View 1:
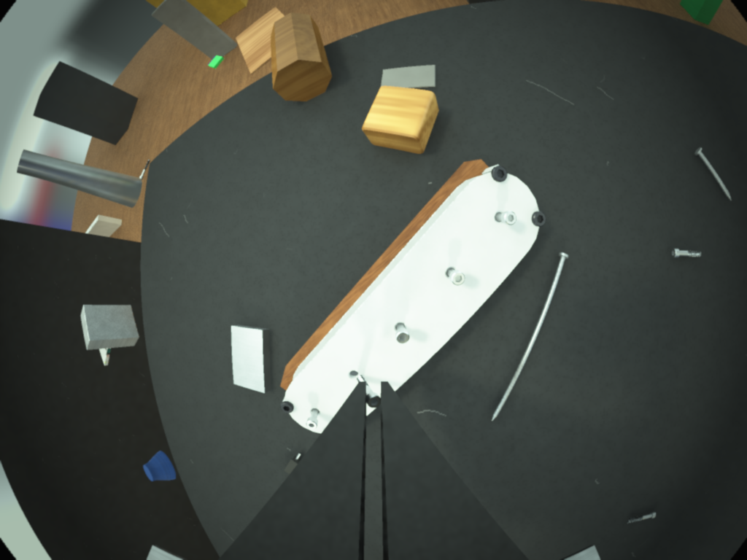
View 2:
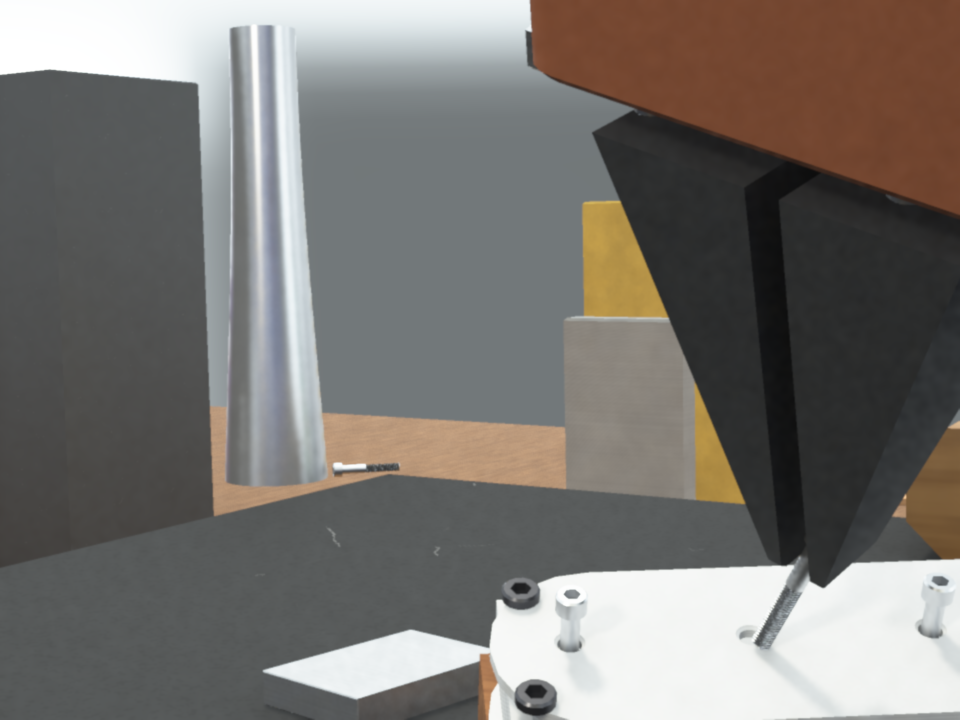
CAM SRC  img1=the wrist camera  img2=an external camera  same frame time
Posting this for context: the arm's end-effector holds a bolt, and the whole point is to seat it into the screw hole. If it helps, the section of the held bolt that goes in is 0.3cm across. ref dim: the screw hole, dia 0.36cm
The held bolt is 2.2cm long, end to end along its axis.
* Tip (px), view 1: [360, 378]
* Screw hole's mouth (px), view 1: [353, 374]
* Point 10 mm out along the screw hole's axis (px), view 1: [352, 389]
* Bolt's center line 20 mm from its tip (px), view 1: [372, 399]
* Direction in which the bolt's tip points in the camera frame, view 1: [-0.25, -0.02, 0.97]
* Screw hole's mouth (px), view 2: [751, 635]
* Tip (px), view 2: [760, 643]
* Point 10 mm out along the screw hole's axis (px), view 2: [758, 581]
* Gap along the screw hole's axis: 0.6 mm
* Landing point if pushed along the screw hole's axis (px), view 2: [760, 646]
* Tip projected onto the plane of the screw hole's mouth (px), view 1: [360, 377]
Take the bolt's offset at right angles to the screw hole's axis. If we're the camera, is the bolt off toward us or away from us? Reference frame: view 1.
away from us
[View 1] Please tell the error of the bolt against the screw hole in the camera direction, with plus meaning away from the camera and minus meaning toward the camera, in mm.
+0.9 mm
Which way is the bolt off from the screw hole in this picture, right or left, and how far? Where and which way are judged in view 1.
Right, 2.5 mm
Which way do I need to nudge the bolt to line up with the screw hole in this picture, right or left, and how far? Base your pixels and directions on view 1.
Left, 2.5 mm
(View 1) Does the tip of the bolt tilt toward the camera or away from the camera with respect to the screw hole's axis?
Away
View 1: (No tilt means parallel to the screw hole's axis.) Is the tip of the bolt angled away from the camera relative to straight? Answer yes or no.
yes
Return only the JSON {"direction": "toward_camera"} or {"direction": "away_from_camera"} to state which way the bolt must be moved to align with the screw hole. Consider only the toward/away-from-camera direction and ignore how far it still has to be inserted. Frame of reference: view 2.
{"direction": "away_from_camera"}
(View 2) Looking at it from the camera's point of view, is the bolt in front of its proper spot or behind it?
front
